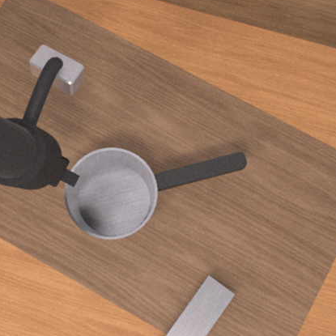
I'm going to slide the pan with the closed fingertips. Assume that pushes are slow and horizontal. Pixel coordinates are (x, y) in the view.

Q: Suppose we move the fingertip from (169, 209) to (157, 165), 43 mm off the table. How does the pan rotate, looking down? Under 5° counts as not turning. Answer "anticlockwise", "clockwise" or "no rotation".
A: anticlockwise
